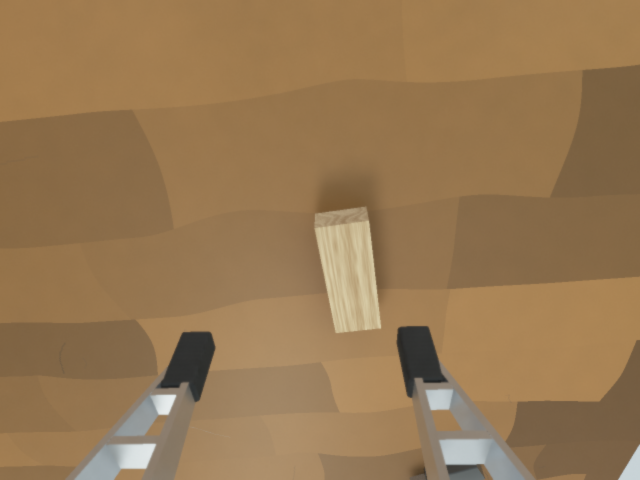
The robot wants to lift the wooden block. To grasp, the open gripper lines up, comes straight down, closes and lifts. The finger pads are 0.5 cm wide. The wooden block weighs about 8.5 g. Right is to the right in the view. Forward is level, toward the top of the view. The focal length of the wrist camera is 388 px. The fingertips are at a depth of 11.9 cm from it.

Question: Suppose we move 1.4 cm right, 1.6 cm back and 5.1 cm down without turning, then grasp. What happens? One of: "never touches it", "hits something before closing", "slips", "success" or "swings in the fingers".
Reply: success
